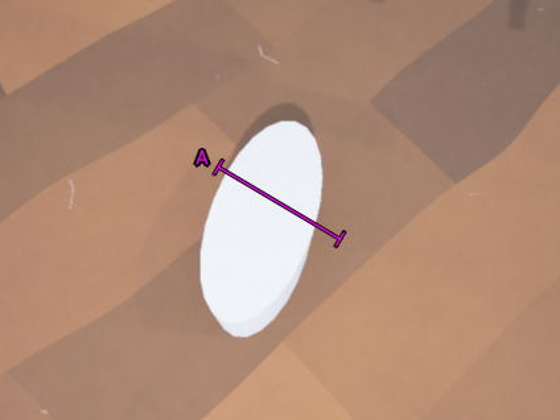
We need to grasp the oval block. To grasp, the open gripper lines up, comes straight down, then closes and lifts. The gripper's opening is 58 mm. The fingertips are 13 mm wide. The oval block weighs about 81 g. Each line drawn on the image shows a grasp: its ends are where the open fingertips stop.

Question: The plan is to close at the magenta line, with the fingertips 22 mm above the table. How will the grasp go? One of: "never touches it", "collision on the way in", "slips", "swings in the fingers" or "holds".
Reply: holds
